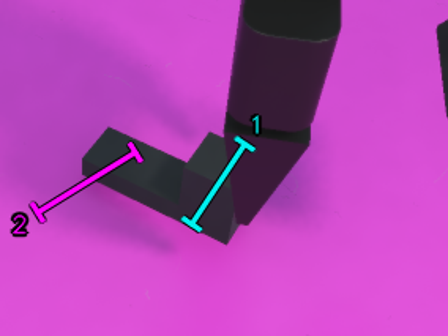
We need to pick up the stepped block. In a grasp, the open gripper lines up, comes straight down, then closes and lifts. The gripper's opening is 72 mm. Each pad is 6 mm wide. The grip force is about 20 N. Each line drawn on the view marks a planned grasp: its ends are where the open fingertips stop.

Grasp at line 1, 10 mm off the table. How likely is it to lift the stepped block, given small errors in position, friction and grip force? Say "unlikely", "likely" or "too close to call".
likely
